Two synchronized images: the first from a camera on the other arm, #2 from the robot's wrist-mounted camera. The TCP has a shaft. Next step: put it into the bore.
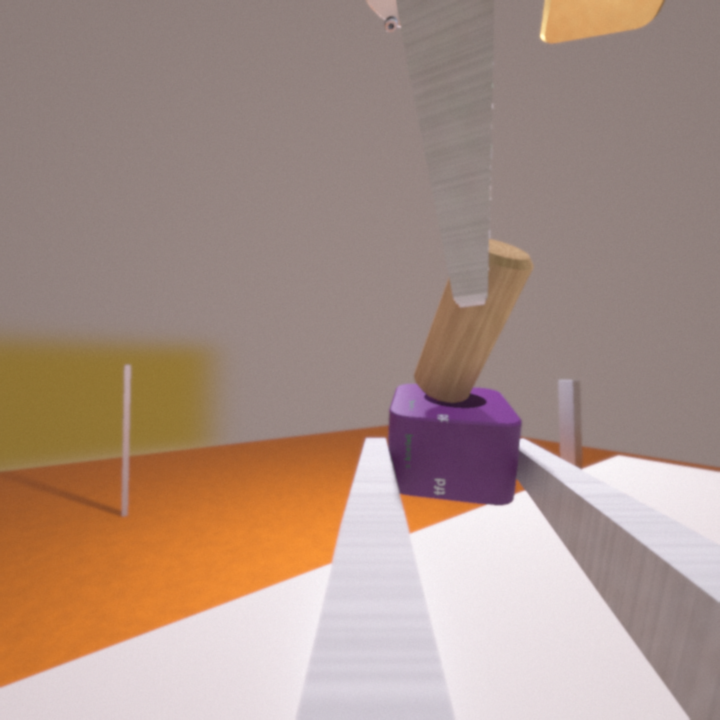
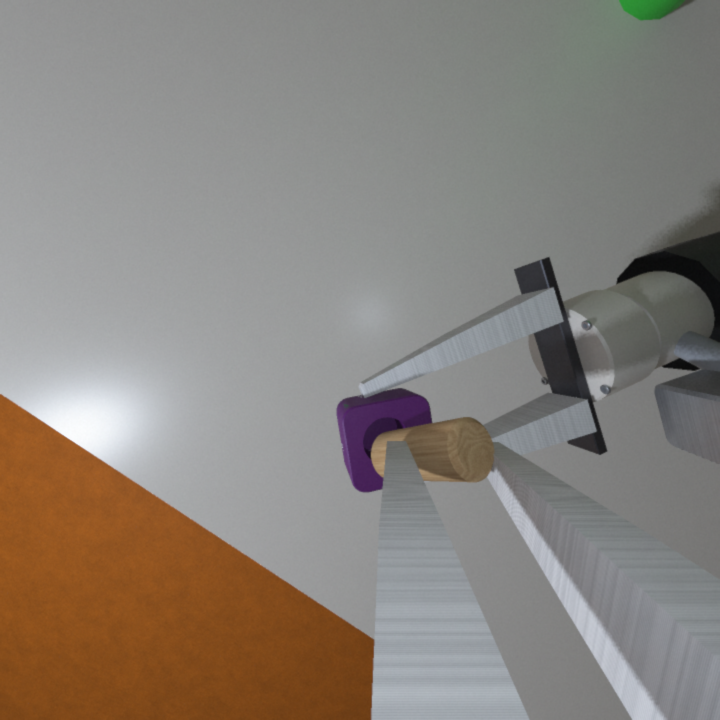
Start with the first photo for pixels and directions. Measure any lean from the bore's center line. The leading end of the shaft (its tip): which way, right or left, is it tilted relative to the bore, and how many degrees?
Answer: Left, 16°

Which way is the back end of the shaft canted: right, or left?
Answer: It's canted right.

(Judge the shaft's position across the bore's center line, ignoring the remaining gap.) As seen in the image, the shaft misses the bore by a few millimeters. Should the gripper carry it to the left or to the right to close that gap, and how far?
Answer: To the right, 5.3 mm

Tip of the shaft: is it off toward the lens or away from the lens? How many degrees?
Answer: Away from the lens, 22°

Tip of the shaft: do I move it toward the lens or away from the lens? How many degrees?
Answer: Toward the lens, 22°

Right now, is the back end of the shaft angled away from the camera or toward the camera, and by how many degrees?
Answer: Toward the camera, 22 degrees
